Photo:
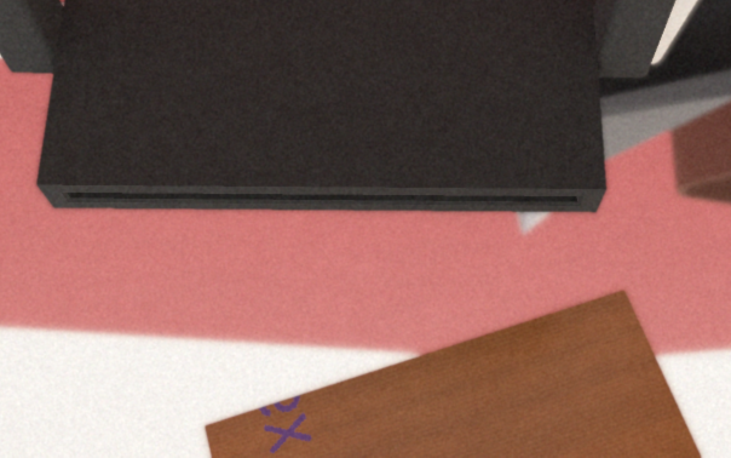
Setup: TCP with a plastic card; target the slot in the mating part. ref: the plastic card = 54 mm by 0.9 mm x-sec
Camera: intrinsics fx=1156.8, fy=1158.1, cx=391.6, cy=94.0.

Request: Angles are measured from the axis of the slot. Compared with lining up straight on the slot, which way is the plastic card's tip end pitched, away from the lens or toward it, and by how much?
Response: Away from the lens, 8.0°

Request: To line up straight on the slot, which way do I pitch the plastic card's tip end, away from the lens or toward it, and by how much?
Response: Toward the lens, 8.0°

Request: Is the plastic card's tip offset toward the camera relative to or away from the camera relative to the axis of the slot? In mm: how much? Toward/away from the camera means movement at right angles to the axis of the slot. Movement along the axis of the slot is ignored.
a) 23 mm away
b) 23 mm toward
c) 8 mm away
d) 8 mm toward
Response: a

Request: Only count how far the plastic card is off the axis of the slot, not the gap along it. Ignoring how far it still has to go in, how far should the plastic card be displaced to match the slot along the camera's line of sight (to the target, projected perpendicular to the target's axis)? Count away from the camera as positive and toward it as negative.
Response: -23 mm

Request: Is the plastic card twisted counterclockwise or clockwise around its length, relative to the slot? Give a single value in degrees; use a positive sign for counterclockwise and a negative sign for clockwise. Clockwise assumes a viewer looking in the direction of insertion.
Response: 1.7

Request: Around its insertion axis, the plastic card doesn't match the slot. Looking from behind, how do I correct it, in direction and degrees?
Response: Clockwise by 1.7°

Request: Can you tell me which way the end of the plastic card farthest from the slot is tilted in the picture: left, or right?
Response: Right

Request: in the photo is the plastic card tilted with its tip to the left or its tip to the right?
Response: left
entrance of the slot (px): [323, 199]
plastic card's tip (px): [419, 355]
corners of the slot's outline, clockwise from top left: [67, 193], [578, 197], [575, 204], [72, 200]
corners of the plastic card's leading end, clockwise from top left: [214, 420], [614, 291], [613, 294], [215, 423]
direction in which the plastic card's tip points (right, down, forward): [-0.30, -0.79, 0.53]
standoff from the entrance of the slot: 11 mm
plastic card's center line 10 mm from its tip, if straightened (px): [419, 440]
